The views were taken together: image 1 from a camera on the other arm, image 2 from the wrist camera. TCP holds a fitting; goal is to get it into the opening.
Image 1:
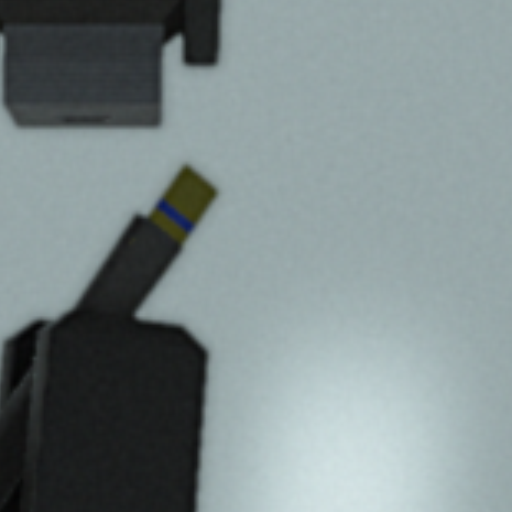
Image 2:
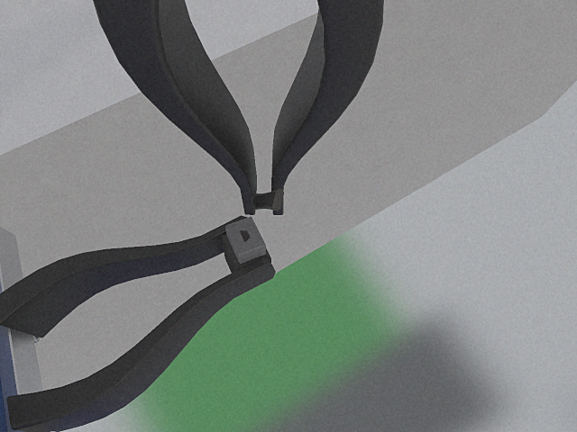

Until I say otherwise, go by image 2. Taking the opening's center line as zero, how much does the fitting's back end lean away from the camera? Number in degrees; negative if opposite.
-34
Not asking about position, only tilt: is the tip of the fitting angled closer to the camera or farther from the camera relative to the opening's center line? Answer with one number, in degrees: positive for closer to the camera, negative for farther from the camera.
-34
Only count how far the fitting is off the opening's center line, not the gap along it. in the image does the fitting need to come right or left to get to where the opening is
left
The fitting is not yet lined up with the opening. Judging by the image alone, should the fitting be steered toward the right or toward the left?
Toward the left
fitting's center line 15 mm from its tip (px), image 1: (97, 320)
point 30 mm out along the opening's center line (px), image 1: (81, 495)
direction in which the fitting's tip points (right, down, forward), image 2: [-0.23, -0.02, 0.97]
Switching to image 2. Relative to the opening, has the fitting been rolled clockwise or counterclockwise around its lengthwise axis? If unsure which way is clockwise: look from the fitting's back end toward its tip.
clockwise
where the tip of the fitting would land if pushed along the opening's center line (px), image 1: (198, 132)
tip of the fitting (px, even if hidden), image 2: (251, 202)
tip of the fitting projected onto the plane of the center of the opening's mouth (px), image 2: (252, 207)
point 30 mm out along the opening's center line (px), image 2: (242, 182)
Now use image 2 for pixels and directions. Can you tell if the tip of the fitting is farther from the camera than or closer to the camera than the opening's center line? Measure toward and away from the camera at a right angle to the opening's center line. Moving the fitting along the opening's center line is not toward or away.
farther
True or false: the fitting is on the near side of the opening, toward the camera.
False
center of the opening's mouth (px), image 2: (245, 234)
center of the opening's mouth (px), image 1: (85, 119)
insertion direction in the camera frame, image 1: [0.00, -0.98, 0.18]
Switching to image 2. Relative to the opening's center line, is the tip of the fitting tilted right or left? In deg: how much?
8° left
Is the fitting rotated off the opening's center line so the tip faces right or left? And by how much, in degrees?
8° left
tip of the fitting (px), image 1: (198, 174)
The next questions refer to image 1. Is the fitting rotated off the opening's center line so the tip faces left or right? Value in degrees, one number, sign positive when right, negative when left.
34
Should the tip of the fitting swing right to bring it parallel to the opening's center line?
no
